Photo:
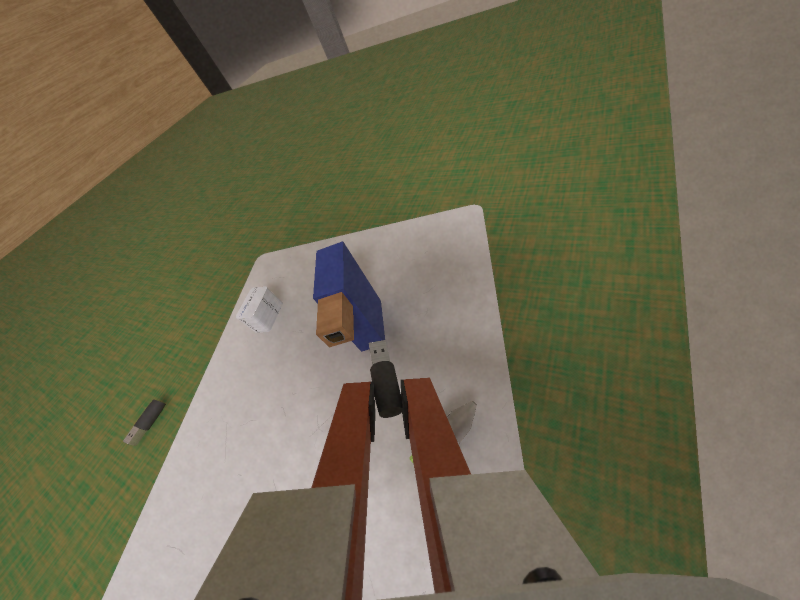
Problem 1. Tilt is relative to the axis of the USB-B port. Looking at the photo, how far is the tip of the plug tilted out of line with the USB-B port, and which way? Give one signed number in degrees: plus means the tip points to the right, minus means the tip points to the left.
-5°
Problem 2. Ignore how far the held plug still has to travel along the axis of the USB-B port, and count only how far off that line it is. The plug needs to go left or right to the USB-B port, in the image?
Left
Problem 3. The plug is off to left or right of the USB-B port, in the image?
Right
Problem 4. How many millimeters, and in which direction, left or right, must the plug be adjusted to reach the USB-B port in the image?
21 mm, left
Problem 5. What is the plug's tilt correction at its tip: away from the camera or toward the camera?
The tip needs 3° toward the camera.
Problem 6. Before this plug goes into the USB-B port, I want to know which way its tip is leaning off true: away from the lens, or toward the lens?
Away from the lens
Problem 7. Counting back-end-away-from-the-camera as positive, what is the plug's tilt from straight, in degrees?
-3 degrees
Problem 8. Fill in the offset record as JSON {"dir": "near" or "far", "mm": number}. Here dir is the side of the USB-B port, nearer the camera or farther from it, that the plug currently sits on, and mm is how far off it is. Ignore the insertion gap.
{"dir": "near", "mm": 14}
